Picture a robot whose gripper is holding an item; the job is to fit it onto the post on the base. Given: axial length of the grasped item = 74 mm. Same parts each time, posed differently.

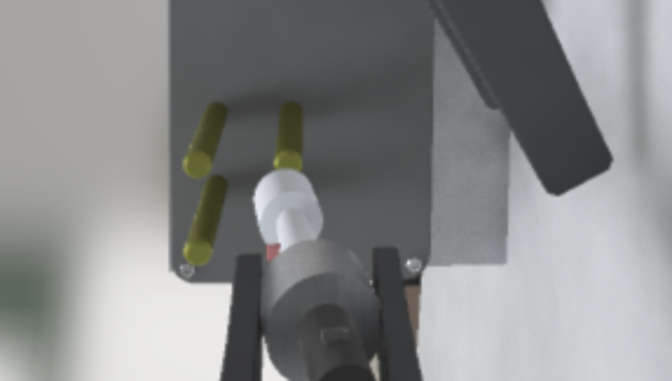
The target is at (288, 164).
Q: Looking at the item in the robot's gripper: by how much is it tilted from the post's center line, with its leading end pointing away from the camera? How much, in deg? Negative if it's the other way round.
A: +1

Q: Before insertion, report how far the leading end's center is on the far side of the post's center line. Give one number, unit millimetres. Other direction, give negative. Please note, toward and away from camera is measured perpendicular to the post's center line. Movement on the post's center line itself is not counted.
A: -3
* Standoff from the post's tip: 30 mm

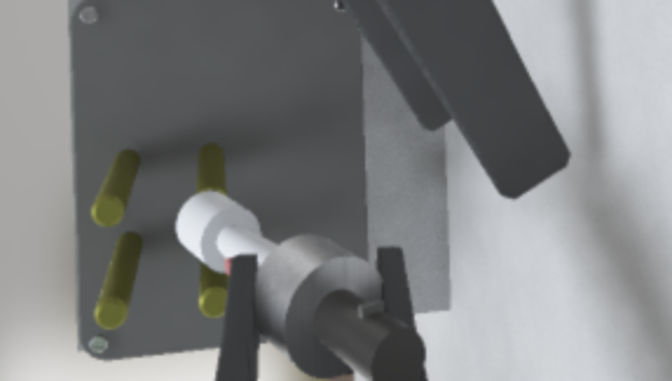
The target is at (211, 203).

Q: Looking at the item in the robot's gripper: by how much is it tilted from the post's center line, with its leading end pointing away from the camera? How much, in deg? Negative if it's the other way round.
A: 0

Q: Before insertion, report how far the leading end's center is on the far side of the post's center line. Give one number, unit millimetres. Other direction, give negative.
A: 0
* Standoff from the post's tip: 13 mm

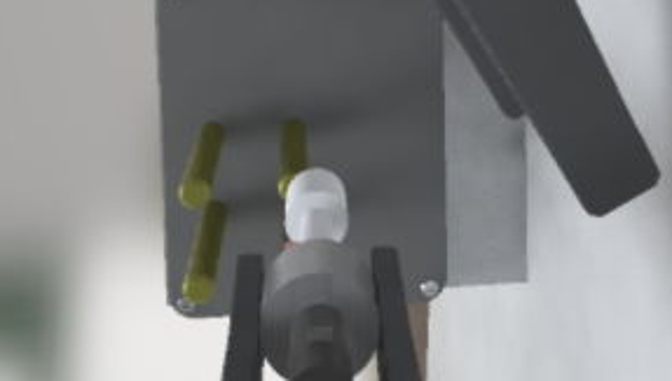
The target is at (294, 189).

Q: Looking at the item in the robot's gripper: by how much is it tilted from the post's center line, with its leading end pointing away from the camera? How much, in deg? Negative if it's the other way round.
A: 0

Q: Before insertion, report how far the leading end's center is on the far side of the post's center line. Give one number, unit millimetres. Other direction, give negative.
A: -2
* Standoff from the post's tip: 11 mm

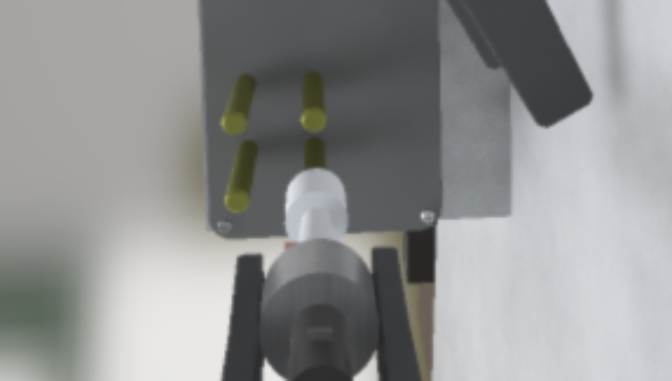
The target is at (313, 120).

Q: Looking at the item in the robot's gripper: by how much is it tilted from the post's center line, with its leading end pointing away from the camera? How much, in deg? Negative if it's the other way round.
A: 0

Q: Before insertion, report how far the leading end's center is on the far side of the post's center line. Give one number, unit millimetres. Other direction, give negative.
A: 0
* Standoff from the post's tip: 59 mm

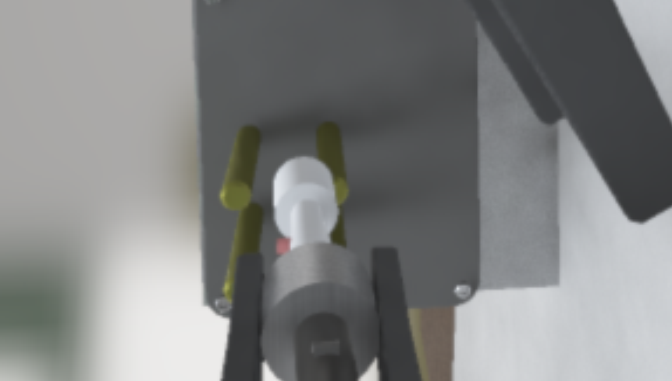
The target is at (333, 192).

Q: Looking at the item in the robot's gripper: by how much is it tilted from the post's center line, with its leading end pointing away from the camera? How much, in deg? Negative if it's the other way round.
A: -4

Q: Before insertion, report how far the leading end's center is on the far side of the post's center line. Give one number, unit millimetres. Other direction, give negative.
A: -7
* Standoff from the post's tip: 13 mm

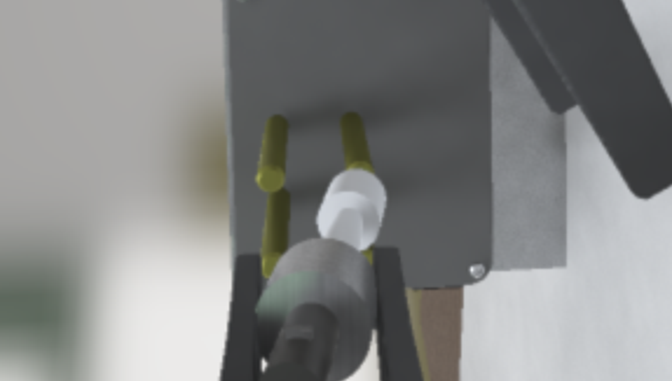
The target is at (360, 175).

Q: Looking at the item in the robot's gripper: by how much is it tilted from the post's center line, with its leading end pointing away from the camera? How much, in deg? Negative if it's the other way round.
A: +2

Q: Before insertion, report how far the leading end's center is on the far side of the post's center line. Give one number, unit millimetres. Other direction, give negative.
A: -6
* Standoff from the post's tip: 30 mm
